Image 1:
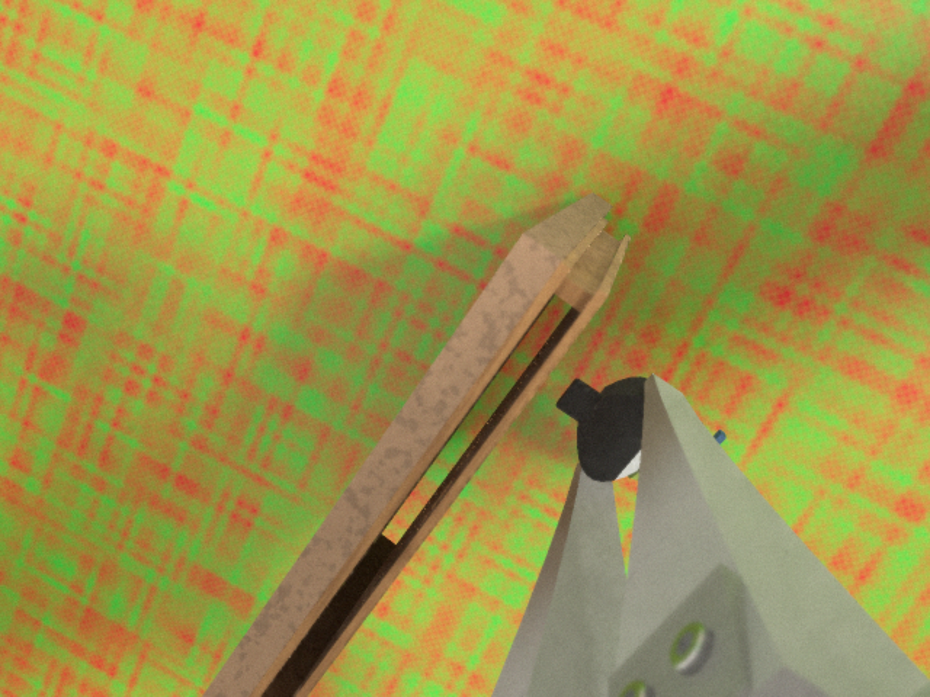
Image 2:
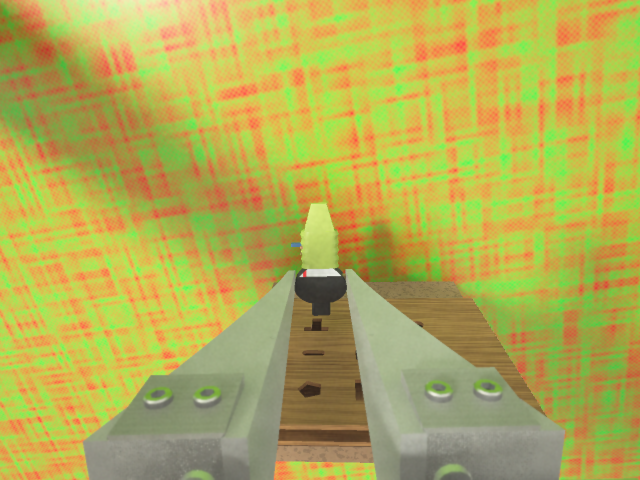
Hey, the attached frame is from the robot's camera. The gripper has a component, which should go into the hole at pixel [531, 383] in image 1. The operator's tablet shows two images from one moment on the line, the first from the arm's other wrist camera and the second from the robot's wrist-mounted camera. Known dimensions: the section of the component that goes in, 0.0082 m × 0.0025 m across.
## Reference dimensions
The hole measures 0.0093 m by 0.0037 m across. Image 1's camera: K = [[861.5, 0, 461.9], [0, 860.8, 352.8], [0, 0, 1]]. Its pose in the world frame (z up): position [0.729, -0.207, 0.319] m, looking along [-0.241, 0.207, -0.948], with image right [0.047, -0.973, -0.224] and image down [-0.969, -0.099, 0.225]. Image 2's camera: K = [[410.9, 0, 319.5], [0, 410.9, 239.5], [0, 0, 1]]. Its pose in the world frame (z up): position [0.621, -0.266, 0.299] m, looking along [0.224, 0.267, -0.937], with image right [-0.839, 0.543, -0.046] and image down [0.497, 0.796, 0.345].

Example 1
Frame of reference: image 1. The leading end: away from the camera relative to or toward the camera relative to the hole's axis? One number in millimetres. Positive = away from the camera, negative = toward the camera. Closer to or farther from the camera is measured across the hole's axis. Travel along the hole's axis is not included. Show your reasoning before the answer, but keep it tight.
Image 1: leading end at [565, 392], hole at [531, 383]
Image 2: leading end at [321, 314], hole at [313, 352]
Let g be the gap along the axis, d the offset away from image 1's camera, and s the offset downward in image 1
s ≈ -2.6 mm
In image 1 it looks 7.0 mm out along the axis: 1.0 g - 0.03 d = 7.0
In image 2 it looks 16.2 mm out along the axis: 0.81 g + 0.54 d - 0.21 s = 16.2
Solving: g = 7.5 mm, d = 17.7 mm
So: 17.7
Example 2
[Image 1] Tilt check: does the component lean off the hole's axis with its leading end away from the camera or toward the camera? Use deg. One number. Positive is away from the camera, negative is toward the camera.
-7
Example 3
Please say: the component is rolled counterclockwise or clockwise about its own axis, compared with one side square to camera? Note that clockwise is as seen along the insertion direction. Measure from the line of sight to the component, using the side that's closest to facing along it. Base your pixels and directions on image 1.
counterclockwise
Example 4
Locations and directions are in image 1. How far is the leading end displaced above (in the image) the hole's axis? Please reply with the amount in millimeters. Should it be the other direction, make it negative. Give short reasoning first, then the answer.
Leading end at [565, 392], hole at [531, 383]
Gap along the axis ≈ 7.6 mm
Pushed straight in, it lands at [537, 371]
Its miss has a component of 12.8 px up in the image
Scale that way ≈ 4.87 px/mm
Offset = 12.8 / 4.87 = 2.6 mm
So: 2.6
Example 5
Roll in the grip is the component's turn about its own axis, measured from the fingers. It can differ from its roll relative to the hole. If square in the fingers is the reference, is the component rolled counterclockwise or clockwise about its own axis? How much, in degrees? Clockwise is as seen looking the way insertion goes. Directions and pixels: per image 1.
0°
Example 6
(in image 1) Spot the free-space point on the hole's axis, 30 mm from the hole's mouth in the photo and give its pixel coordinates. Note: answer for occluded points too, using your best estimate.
[657, 474]
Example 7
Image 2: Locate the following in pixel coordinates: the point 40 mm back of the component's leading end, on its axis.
[319, 225]
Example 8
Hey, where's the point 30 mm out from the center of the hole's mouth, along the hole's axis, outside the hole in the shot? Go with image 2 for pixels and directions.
[311, 287]
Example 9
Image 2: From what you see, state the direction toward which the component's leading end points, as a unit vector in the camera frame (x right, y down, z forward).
[0.02, 0.97, 0.22]
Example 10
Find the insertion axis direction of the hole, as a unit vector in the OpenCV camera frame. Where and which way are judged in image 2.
[0.03, 0.94, 0.34]
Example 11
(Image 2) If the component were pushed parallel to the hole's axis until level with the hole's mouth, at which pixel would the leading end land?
[321, 329]
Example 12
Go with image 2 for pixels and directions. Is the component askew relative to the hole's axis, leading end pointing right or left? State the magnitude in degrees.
0°
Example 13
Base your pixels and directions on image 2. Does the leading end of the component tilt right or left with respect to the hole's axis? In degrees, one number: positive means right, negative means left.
0
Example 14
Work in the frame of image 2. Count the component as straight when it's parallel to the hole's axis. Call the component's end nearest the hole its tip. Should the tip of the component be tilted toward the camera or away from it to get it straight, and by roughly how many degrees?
Away from the camera, 7°
